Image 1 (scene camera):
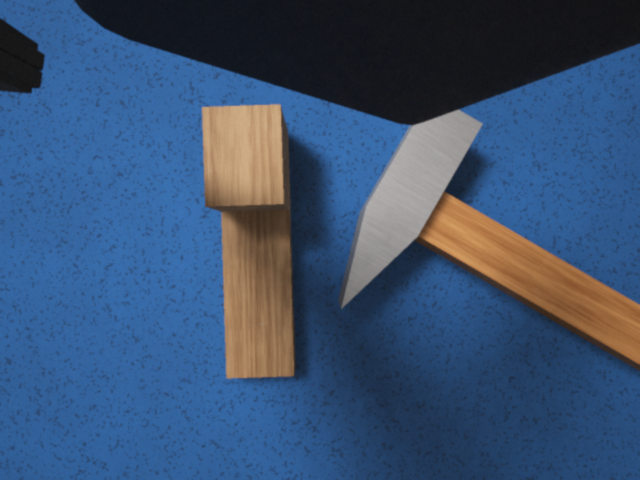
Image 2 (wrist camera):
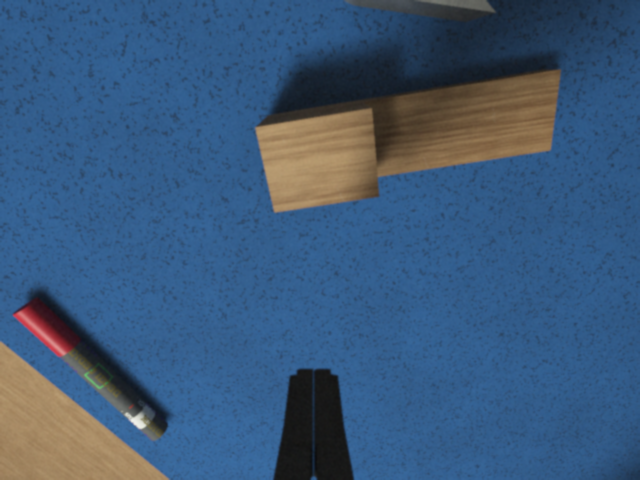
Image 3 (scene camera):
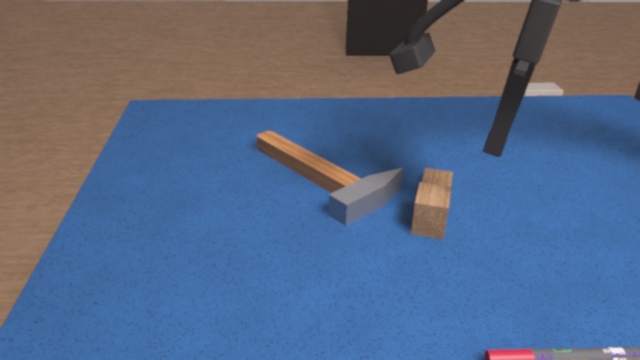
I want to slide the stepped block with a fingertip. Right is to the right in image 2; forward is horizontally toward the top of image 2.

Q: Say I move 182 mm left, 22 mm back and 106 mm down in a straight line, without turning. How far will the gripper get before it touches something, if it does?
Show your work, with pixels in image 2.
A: Path of the gripper's tip: [313, 387] to [21, 278]
Height above the table: 117 mm to 12 mm
Nothing is in the way.
Answer: All the way
